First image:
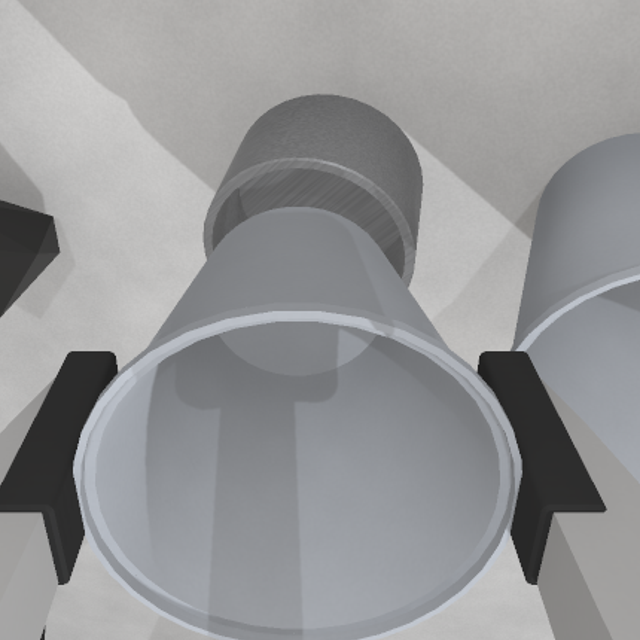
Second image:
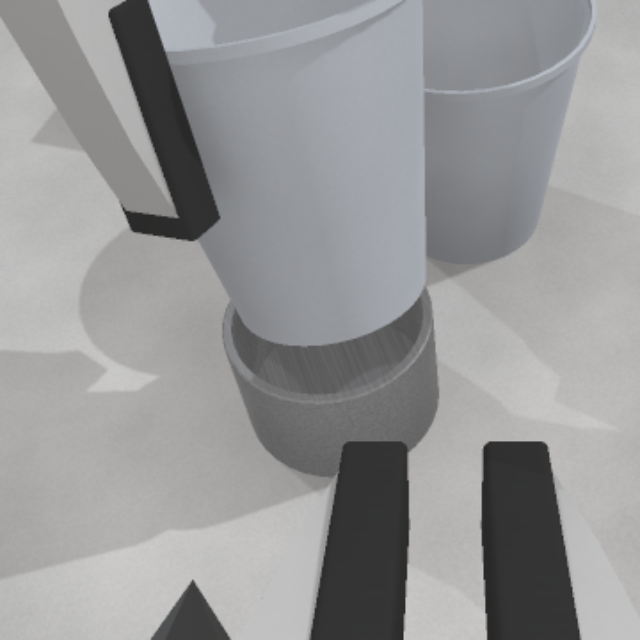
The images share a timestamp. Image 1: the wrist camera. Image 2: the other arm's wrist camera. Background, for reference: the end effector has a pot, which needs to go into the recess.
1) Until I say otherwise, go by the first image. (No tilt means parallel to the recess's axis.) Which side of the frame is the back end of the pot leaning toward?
Right

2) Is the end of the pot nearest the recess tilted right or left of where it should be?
left

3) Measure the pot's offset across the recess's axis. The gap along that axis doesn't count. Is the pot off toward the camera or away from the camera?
away from the camera

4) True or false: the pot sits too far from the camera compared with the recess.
True

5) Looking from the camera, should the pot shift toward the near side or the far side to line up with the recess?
Near side

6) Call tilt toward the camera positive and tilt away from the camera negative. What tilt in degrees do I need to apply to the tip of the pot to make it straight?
+14°

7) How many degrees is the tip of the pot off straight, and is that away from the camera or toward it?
14°, away from the camera
